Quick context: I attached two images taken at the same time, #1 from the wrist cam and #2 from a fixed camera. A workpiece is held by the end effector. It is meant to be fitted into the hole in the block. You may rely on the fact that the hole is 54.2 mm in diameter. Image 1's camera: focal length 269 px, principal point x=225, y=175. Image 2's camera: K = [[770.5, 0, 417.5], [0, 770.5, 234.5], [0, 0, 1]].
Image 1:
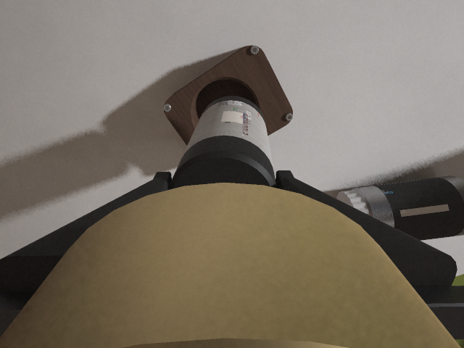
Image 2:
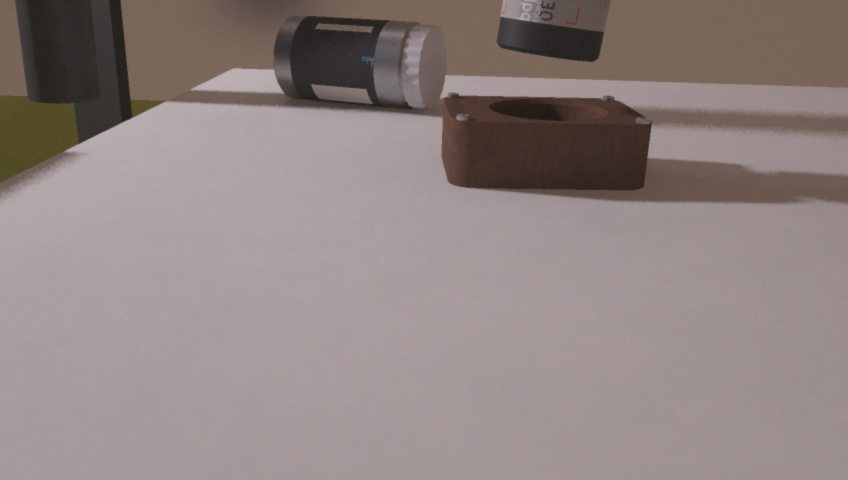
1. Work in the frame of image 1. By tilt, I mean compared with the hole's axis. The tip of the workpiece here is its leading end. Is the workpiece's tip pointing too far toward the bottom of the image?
No
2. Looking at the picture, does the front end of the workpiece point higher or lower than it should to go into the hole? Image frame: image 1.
higher
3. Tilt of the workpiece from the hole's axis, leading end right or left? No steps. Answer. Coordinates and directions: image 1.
Right
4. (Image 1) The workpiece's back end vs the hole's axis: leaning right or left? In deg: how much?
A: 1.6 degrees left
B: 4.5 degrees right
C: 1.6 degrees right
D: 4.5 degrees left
D
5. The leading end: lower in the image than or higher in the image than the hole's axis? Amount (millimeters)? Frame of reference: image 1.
5.9 mm lower
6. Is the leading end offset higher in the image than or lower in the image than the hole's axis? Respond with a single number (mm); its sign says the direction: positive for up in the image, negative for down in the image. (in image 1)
-5.9
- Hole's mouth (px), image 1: x=225, y=113
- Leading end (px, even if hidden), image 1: x=232, y=128
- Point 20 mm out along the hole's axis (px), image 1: x=225, y=119
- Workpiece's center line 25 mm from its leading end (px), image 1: x=230, y=141
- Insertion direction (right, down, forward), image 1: [-0.01, -0.42, 0.91]
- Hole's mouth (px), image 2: x=547, y=109
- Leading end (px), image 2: x=546, y=54
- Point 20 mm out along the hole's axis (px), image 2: x=551, y=67
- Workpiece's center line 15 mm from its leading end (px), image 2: x=552, y=22
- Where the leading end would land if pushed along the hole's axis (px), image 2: x=542, y=106
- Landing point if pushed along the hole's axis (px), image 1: x=231, y=120
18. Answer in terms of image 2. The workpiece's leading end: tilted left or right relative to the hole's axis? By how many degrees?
6.1 degrees left
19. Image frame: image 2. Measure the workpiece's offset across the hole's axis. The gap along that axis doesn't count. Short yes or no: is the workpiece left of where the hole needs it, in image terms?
Yes
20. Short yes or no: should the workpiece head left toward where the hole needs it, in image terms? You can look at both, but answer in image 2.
No
